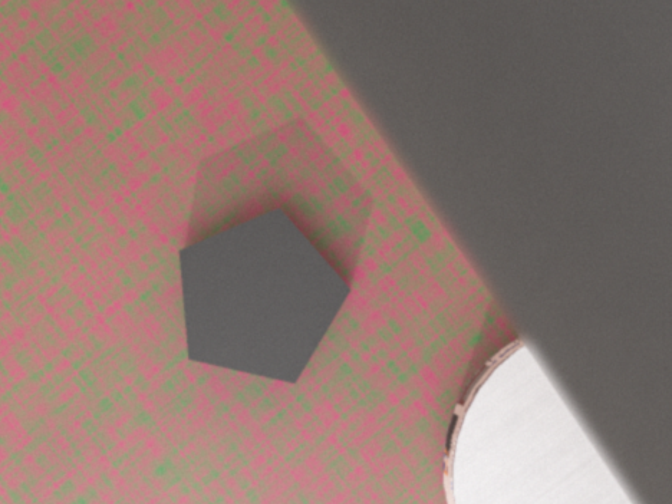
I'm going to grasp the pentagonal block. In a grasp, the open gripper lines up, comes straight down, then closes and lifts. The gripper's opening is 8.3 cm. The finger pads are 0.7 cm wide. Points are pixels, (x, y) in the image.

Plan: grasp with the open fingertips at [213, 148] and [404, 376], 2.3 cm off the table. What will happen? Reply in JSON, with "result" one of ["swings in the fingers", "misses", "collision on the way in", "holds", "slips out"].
{"result": "misses"}
